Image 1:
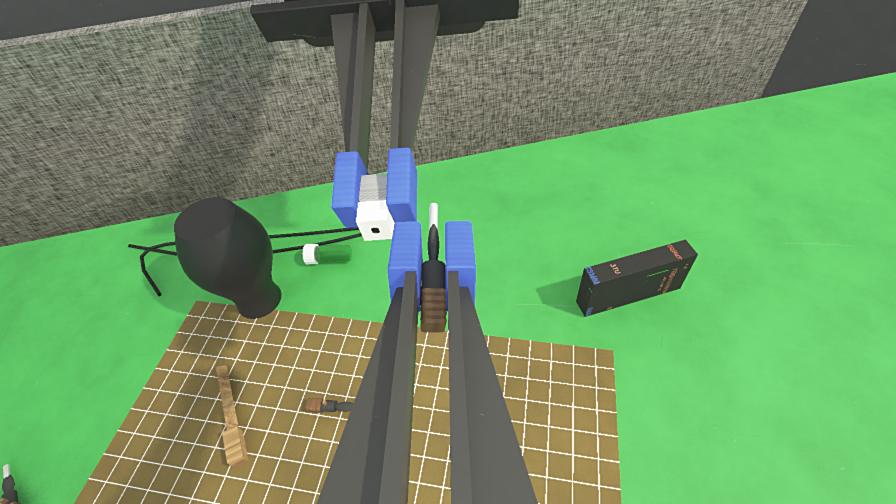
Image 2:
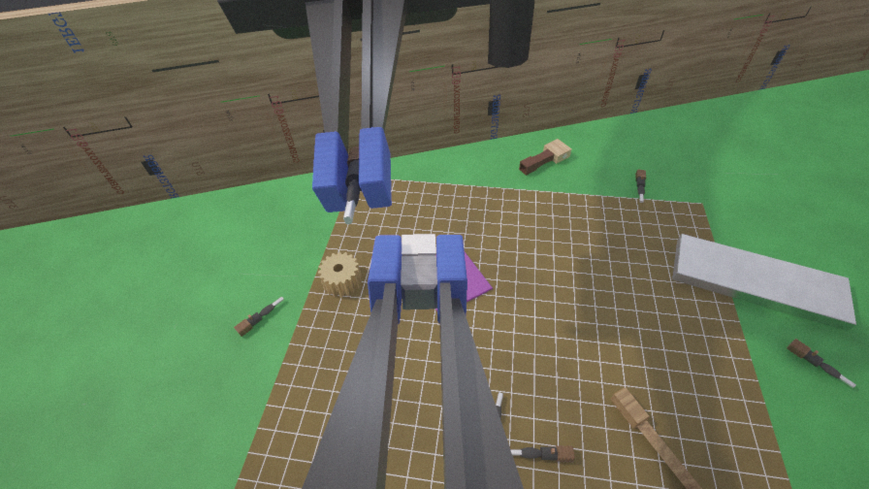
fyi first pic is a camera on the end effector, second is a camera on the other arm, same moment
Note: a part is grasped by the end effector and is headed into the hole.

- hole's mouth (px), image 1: [375, 230]
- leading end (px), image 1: [433, 205]
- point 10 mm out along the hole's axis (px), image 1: [373, 251]
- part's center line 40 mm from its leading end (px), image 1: [433, 305]
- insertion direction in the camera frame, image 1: [-0.02, -0.83, 0.56]
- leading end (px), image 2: [347, 220]
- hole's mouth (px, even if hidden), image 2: [419, 247]
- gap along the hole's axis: 1 mm
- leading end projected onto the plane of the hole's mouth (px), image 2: [347, 221]
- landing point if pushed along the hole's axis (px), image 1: [433, 204]
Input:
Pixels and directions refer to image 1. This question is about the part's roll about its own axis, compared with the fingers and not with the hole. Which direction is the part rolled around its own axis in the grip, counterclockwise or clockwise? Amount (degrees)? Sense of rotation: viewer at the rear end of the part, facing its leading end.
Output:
Can't tell exactly from this view: probably between 14 degrees clockwise and 19 degrees counterclockwise. I'd look again from closer, or from another side.
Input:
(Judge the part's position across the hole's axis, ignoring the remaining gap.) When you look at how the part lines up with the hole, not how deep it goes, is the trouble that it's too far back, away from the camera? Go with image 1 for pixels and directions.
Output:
No
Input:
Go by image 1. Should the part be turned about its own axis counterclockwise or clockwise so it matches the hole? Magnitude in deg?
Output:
Can't tell exactly from this view: probably between 7 degrees clockwise and 26 degrees counterclockwise. I'd look again from closer, or from another side.
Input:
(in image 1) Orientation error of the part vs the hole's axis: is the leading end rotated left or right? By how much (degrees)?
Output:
0 degrees
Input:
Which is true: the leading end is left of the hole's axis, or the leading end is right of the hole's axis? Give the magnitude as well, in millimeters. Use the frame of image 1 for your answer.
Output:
right, 22 mm
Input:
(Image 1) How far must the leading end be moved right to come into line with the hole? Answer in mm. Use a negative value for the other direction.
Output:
-22
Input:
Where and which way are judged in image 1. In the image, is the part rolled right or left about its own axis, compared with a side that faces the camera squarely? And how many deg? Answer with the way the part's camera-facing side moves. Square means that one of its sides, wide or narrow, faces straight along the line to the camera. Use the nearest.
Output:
Unclear from this view: probably between 14 degrees left and 29 degrees right. I'd look again from closer, or from another side.
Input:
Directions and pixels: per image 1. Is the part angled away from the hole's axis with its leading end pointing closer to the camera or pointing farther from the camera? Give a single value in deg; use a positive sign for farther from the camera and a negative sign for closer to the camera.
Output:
-5
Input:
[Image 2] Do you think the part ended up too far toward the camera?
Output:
Yes
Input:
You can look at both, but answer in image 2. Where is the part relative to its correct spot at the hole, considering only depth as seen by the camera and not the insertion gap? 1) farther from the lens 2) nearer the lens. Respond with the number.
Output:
2
